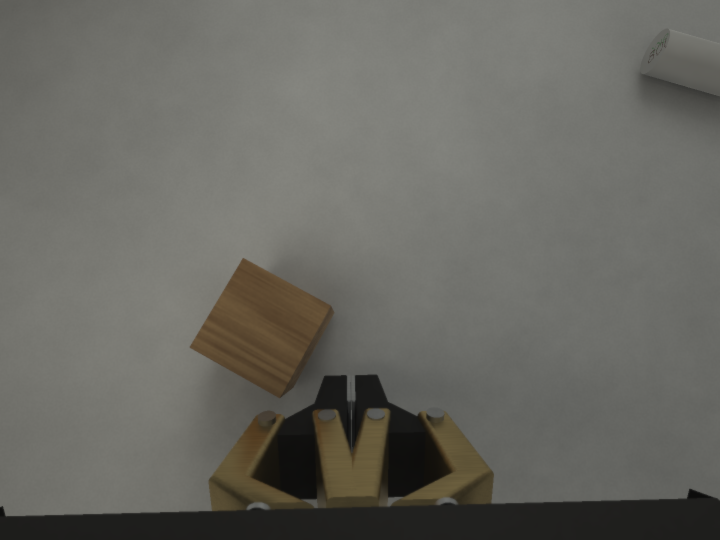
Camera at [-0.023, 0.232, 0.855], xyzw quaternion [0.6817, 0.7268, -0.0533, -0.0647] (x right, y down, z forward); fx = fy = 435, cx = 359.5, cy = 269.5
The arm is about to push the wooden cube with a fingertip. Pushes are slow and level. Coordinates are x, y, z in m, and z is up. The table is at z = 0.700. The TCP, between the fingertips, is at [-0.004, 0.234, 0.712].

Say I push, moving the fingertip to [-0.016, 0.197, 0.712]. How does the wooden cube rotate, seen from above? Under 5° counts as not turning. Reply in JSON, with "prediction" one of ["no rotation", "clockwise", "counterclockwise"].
{"prediction": "clockwise"}

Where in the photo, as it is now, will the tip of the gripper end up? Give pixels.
[239, 357]

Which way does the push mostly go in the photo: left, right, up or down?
left

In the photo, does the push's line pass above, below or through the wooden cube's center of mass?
Below it

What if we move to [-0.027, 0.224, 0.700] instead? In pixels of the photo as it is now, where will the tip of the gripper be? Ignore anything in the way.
[328, 329]
